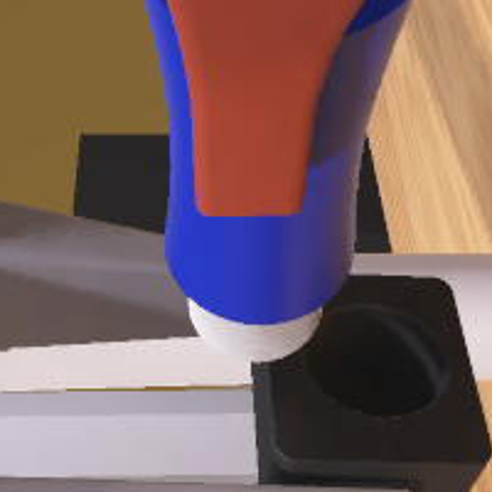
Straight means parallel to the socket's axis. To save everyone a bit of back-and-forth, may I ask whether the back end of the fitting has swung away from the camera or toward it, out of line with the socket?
Toward
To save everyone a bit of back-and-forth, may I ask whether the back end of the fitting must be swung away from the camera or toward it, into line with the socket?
Away
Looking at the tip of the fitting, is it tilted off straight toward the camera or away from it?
Away
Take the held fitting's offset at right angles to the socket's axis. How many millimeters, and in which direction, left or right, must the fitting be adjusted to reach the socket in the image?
27 mm, right
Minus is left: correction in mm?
27 mm
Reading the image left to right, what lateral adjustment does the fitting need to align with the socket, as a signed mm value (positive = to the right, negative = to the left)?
+27 mm
